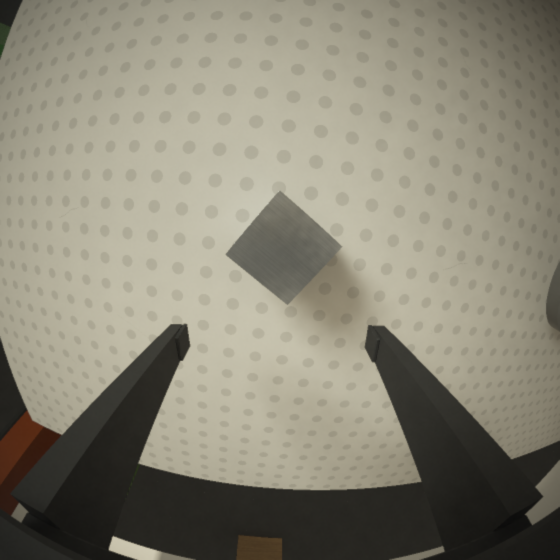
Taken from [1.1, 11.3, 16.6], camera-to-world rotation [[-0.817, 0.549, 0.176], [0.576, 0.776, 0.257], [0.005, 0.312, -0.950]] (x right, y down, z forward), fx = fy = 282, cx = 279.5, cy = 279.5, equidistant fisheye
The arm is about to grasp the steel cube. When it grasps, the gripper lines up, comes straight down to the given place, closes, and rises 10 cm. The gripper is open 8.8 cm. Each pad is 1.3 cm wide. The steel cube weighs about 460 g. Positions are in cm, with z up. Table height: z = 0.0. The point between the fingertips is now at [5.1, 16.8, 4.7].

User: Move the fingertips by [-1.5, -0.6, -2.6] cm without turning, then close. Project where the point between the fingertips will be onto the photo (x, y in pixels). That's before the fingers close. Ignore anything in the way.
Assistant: [293, 292]

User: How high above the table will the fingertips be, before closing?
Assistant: 2.2 cm

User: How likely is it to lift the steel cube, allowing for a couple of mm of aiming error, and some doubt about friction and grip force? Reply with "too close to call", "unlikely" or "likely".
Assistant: unlikely

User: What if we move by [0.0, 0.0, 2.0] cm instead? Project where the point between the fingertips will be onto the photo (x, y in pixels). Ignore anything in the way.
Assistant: [277, 360]

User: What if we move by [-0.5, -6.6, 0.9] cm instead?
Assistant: [190, 221]

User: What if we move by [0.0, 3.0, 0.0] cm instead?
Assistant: [311, 377]
